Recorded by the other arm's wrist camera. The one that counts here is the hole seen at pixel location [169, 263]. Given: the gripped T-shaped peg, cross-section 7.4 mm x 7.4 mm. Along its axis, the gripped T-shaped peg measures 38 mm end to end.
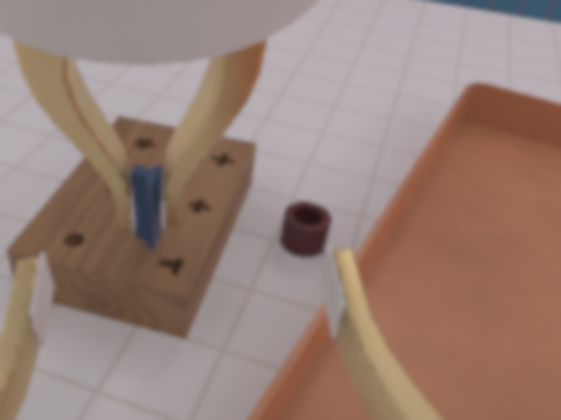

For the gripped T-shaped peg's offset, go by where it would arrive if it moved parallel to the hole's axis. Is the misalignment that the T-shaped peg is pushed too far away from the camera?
Yes

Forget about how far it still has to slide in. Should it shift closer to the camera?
Yes

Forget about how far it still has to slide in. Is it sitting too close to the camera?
No

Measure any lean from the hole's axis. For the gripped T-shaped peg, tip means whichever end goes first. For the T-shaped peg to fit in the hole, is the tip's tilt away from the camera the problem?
Yes

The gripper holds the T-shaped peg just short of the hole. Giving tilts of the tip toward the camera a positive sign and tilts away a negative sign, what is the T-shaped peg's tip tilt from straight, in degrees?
-20°

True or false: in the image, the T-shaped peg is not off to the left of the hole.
False

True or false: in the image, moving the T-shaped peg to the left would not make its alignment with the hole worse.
False

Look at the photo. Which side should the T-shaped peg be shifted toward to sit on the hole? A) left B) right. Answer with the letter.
B
